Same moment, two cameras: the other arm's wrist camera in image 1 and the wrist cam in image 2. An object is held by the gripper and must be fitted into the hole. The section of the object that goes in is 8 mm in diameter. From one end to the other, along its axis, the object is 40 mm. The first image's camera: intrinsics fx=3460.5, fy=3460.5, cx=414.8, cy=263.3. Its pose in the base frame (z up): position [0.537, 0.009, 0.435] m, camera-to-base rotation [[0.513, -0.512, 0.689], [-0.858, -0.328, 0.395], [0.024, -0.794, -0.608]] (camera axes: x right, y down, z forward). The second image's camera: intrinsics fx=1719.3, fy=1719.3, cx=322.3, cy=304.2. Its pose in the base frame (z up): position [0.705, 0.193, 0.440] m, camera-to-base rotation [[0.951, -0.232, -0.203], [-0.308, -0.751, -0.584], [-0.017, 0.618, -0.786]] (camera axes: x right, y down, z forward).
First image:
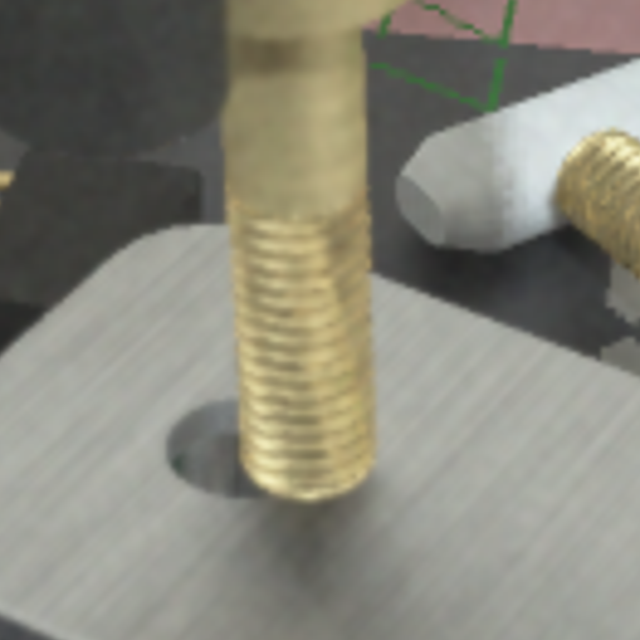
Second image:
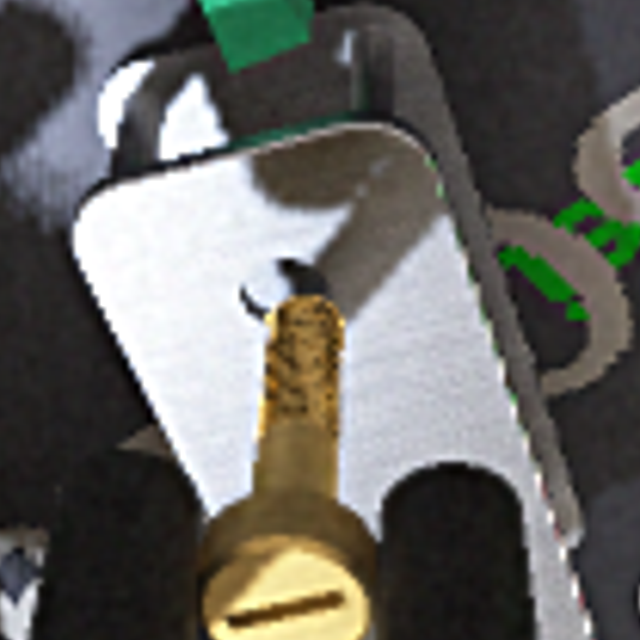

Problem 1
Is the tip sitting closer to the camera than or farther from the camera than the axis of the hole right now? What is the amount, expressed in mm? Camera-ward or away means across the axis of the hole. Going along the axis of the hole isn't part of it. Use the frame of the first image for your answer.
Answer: Closer, 1.4 mm
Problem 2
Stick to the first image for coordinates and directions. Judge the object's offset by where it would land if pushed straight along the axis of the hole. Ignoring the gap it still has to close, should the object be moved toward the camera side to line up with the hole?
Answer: No
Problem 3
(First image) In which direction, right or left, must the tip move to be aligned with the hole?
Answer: Left
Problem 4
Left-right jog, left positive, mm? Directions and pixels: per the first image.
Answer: 3.9 mm
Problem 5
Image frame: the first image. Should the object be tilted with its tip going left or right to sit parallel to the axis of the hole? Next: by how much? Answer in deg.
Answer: Left, 3°
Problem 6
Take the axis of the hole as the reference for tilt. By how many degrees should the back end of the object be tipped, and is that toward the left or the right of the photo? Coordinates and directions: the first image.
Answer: 3°, toward the right.
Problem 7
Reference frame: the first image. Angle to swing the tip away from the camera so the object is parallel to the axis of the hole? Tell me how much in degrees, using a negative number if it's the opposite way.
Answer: 1
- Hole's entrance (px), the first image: (242, 447)
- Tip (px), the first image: (310, 458)
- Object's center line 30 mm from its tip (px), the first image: (288, 19)
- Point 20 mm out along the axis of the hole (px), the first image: (240, 169)
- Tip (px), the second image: (306, 324)
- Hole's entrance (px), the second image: (284, 294)
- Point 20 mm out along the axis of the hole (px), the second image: (277, 427)
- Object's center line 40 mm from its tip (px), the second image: (285, 607)
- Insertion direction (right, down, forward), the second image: [0.02, -0.62, 0.79]
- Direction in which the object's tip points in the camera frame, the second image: [0.04, -0.58, 0.81]
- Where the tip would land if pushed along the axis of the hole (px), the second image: (306, 322)
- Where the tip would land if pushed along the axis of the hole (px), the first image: (310, 462)
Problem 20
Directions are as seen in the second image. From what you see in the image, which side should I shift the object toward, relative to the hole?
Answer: The left
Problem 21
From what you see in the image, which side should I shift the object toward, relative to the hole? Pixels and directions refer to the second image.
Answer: The left
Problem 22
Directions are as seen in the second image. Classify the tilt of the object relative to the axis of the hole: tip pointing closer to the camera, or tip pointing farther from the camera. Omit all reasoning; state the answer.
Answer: Farther
